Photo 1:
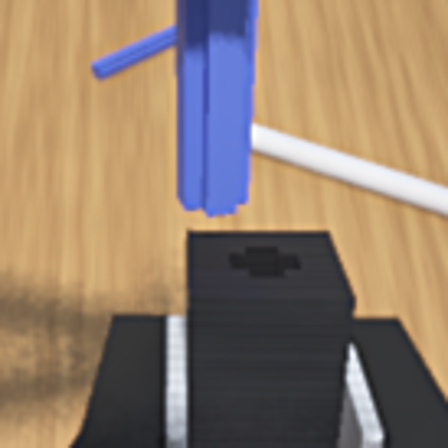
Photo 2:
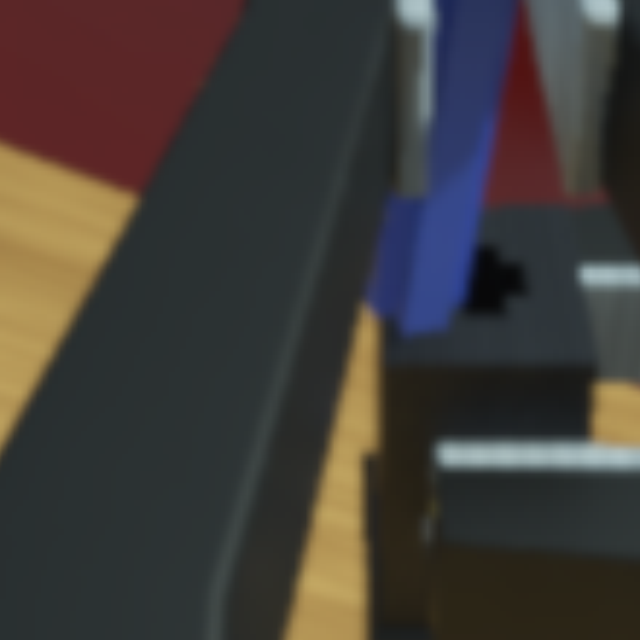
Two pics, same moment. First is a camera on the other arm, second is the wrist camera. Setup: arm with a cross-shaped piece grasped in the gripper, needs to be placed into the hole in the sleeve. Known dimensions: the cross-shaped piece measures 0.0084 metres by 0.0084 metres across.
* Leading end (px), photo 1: (211, 202)
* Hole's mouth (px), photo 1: (264, 261)
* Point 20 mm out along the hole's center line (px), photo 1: (275, 103)
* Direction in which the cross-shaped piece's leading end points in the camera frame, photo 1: [0.01, 0.84, 0.55]
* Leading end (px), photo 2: (409, 296)
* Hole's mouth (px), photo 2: (480, 280)
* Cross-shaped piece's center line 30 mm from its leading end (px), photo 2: (451, 35)
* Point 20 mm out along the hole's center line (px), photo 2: (488, 118)
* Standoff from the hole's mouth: 5.0 mm
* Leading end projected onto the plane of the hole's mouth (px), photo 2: (408, 335)
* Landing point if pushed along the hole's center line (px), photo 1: (210, 237)
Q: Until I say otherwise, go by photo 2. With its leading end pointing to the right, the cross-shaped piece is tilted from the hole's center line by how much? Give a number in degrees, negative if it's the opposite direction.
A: -6
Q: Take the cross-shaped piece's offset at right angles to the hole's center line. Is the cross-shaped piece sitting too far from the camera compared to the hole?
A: No
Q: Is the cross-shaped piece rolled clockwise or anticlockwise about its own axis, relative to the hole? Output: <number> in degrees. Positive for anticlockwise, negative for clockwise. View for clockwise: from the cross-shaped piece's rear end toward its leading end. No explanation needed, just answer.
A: 15
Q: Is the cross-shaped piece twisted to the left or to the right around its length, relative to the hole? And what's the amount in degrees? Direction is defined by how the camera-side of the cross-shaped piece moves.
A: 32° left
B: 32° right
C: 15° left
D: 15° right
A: D
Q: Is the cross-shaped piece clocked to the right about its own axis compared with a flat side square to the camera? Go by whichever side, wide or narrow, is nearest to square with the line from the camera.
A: Yes
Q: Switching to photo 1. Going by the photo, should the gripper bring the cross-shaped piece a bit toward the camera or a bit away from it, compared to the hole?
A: A bit toward the camera, 6.6 mm.
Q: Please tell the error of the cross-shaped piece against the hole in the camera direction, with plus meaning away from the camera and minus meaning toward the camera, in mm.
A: +6.6 mm
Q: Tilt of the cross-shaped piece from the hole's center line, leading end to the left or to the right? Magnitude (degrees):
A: 0°
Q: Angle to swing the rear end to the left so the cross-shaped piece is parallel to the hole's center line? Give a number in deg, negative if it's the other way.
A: 0
